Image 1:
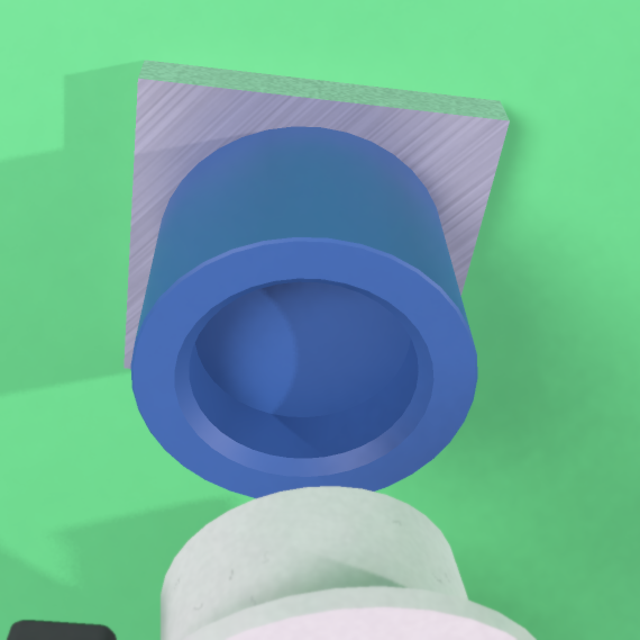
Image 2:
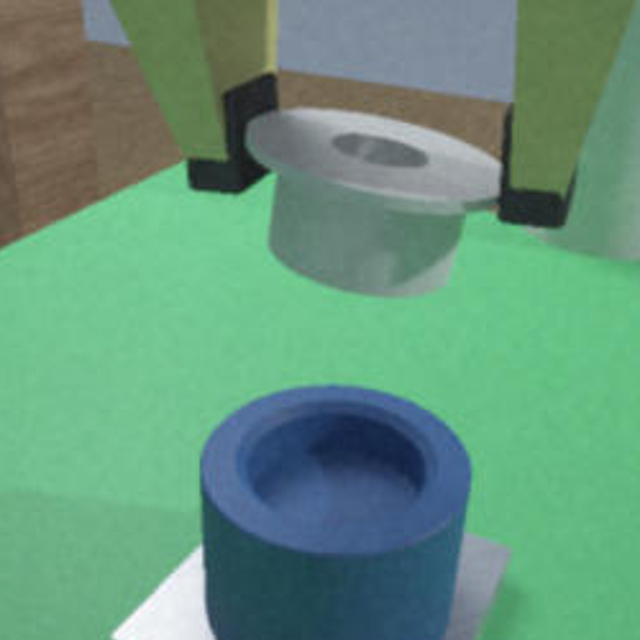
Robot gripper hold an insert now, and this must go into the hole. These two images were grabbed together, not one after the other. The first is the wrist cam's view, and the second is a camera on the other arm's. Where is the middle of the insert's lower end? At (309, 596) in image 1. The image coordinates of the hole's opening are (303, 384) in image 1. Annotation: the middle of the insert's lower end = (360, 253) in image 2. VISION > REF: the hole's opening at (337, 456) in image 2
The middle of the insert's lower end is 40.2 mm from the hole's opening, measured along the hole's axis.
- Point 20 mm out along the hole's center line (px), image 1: (306, 488)
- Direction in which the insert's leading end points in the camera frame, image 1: [-0.10, -0.47, 0.87]
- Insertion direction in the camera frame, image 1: [0.02, -0.51, 0.86]
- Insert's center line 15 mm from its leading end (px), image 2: (376, 172)
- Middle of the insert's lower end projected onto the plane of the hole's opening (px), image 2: (347, 440)
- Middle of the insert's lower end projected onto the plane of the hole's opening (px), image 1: (303, 356)
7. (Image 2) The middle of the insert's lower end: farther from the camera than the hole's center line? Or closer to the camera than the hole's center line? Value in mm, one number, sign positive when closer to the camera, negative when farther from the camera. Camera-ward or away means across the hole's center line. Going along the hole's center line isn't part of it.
-5.2
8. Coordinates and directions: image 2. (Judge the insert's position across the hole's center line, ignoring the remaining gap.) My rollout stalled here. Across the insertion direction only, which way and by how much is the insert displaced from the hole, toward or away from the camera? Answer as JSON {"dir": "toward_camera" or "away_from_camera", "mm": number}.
{"dir": "away_from_camera", "mm": 5.2}
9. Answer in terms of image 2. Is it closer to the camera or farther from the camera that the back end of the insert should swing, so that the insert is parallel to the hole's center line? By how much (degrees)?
0 deg
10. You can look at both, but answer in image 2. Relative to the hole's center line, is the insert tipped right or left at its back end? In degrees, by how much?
Right, 7 deg
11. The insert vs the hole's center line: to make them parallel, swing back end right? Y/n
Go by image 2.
No
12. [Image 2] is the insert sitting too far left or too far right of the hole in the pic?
too far right
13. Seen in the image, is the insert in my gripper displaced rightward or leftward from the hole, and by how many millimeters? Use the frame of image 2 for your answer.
Rightward, 1.6 mm
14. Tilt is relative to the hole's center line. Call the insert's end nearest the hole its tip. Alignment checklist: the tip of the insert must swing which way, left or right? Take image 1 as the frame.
right
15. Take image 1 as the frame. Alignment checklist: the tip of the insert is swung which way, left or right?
left
